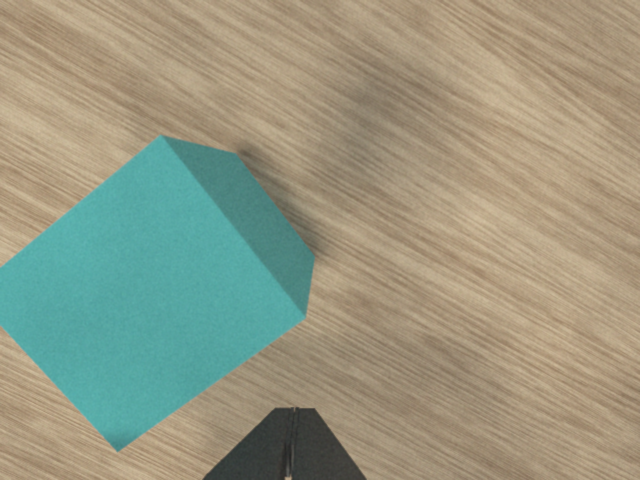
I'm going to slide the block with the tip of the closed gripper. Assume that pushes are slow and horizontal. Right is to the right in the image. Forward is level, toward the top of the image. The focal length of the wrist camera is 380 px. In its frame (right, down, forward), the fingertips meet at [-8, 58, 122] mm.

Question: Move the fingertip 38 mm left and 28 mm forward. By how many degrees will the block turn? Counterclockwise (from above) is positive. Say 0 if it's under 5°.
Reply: -31
